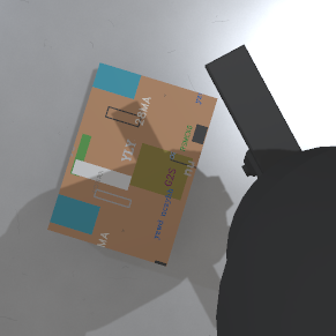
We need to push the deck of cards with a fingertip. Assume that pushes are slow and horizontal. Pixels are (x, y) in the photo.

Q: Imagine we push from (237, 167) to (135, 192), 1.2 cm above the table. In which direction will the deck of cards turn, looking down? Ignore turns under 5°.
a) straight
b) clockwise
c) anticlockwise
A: b
